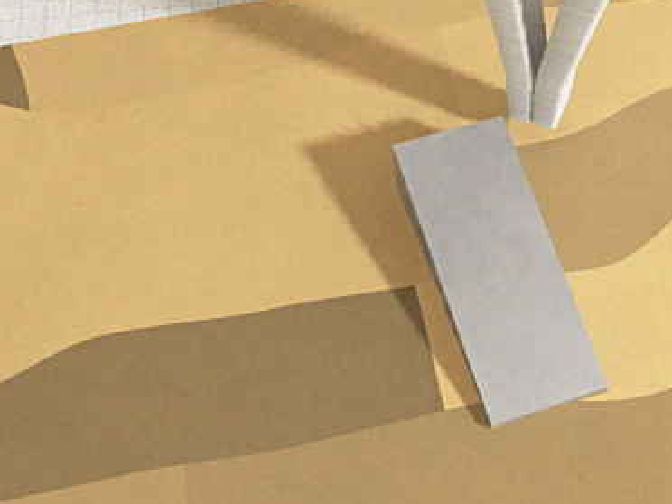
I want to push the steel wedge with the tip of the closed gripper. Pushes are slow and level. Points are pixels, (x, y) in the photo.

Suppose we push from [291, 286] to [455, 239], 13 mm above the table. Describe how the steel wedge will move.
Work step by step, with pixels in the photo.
In the photo, it goes mostly right.
The center of mass is at [483, 239]. Projected to the push's height, it's at [484, 231].
The push's line passes through the center of mass.
Pushing right, through the center of mass, slides it with almost no turn.
Answer: It slides along with almost no turn.
